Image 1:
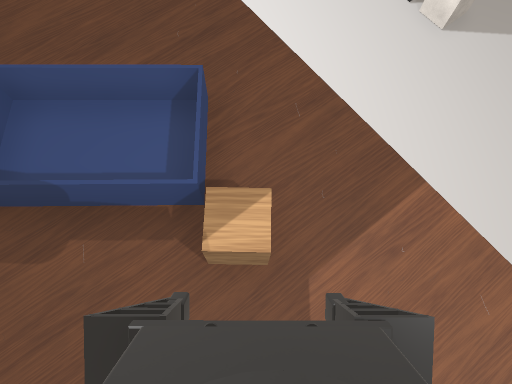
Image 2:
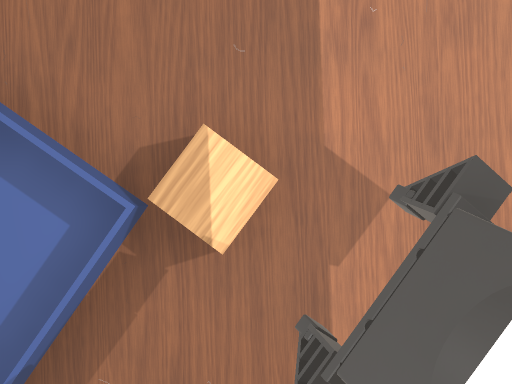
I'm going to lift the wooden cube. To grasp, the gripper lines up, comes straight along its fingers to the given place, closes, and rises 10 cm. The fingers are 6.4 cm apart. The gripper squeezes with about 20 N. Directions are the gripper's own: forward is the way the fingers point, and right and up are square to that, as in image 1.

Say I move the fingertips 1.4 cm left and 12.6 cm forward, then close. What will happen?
It's held firmly, and lifts cleanly.

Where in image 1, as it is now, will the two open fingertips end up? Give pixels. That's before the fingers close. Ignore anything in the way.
[197, 247] and [275, 248]

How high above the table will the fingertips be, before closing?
5.3 cm
